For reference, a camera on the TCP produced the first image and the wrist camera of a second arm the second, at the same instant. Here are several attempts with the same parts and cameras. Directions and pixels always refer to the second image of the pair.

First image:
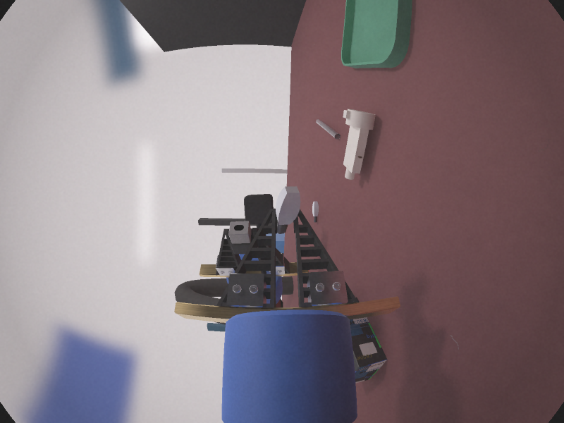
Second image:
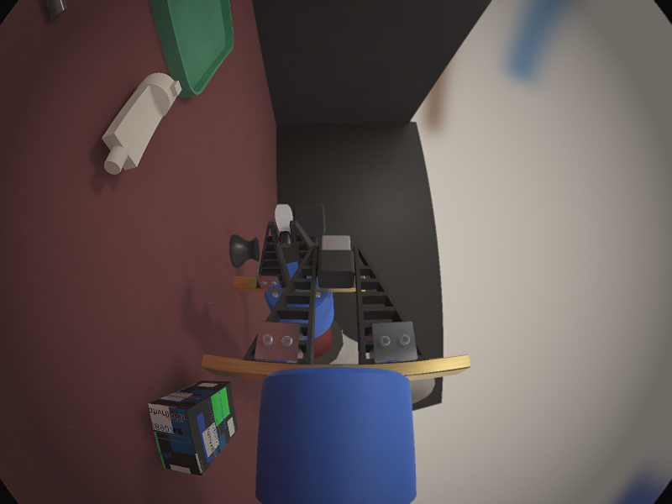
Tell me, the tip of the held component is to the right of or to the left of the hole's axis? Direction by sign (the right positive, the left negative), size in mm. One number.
-28.4
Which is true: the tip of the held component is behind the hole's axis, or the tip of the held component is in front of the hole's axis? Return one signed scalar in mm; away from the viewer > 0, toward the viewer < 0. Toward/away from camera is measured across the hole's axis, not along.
15.0
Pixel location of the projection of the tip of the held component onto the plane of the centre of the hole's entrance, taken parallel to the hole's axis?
[284, 255]

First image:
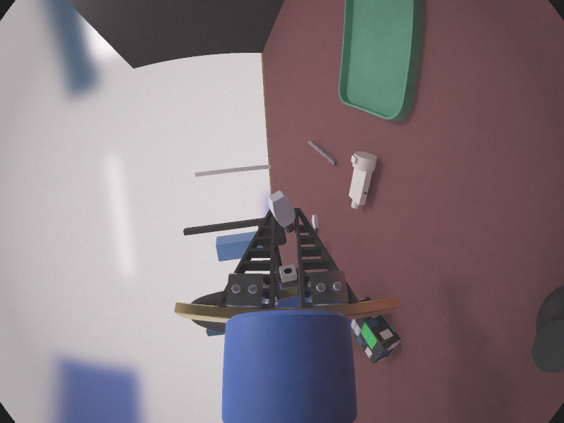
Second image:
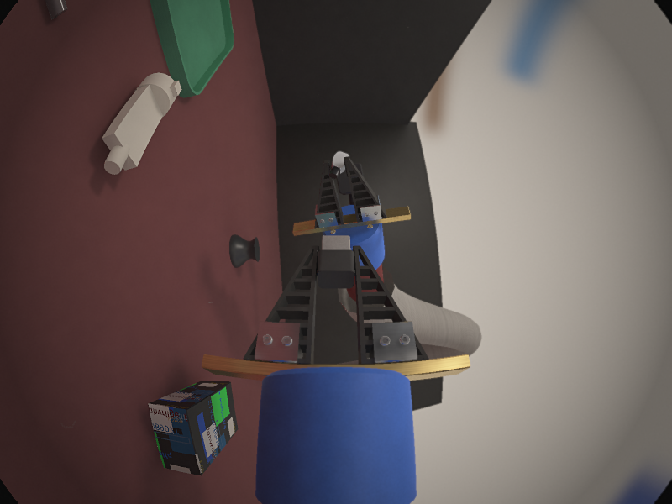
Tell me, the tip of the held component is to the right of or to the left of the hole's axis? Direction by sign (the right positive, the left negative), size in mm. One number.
-2.0
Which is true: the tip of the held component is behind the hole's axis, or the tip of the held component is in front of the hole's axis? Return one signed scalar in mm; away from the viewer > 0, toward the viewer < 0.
-0.2
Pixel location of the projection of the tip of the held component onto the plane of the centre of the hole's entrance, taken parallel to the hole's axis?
[332, 242]

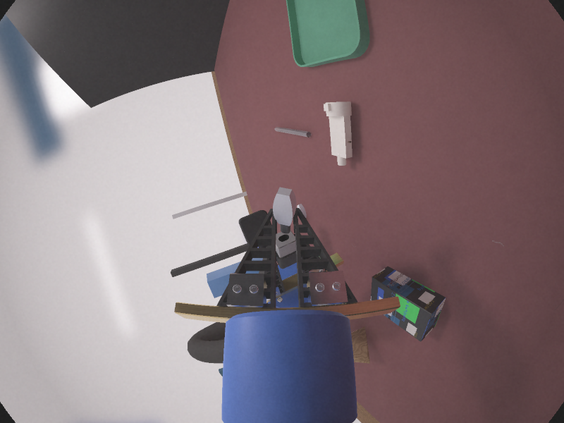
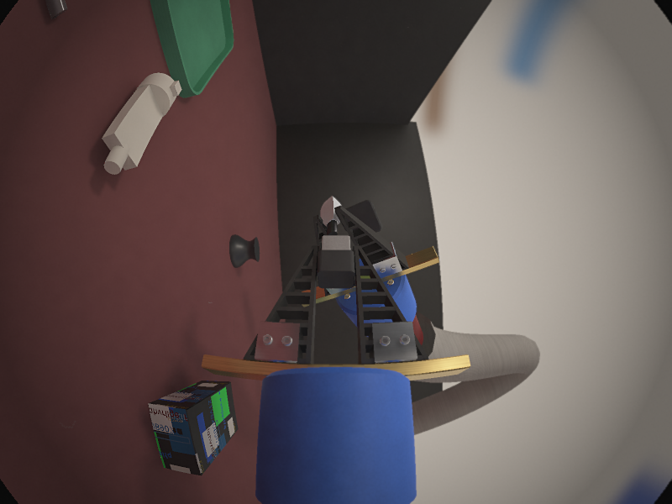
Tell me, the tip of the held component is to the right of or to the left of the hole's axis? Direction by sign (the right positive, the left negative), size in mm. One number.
-2.0
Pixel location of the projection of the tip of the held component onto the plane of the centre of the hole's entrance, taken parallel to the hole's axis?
[332, 243]

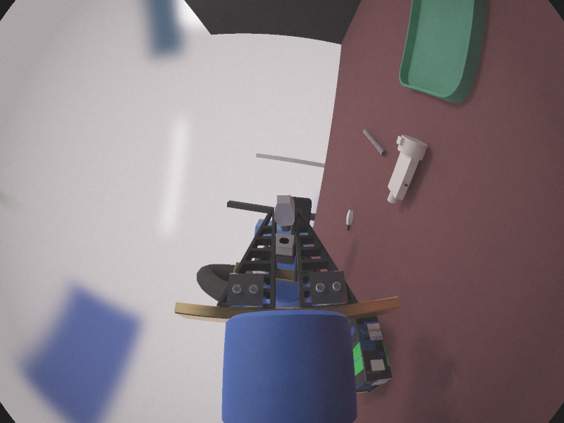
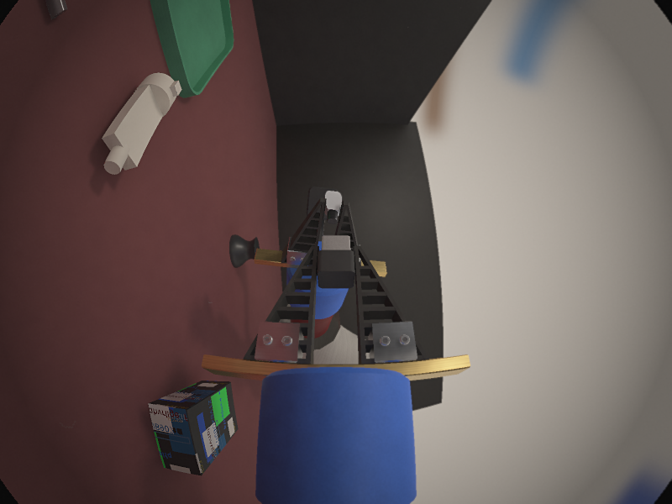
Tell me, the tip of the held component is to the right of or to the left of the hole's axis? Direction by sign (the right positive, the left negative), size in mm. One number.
-2.1
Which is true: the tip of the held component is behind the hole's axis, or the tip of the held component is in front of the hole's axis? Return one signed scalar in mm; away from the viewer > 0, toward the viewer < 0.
3.2
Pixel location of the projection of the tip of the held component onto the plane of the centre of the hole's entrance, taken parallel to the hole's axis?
[332, 246]
